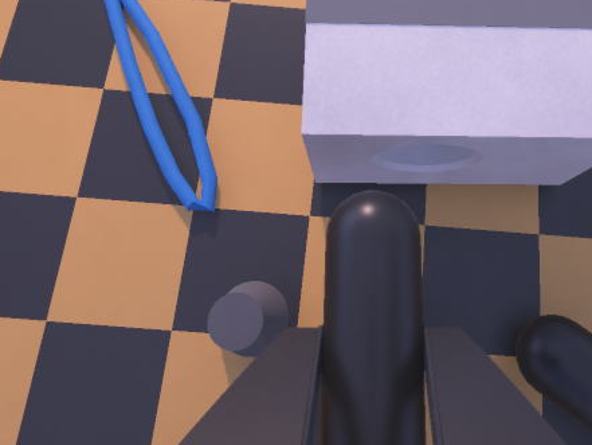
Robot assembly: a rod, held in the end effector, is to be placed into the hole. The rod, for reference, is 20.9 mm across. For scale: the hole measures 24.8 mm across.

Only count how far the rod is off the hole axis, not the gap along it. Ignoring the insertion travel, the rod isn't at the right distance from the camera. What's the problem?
It's too close to the camera.

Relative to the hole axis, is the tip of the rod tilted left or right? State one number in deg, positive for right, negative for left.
0

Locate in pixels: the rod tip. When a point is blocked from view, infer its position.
(373, 191)

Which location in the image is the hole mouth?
(427, 159)

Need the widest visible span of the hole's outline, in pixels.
98

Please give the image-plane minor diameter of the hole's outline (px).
24

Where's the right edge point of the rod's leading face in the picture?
(382, 191)

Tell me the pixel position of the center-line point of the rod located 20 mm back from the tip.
(373, 284)

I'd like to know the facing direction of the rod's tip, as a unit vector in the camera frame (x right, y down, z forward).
[0.00, -0.95, 0.31]

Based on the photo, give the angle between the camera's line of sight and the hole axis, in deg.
76

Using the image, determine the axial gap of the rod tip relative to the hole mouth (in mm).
10.8

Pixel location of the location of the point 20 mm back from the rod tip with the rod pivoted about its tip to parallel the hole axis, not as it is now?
(373, 284)
